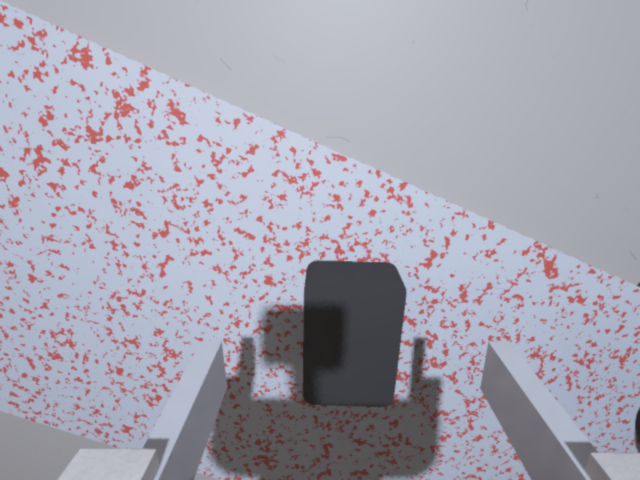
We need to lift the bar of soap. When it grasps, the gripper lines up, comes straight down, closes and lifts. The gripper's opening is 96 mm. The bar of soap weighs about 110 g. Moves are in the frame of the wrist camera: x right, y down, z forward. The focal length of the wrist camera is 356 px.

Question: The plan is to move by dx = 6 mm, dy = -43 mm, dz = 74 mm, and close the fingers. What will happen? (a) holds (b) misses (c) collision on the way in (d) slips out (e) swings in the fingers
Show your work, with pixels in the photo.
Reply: Open fingertips: [269, 245] and [434, 244]
Their height above the table: 10 mm
Way in: clear.
Between the pads: nothing. They close 4 mm to the side of it.
Answer: b
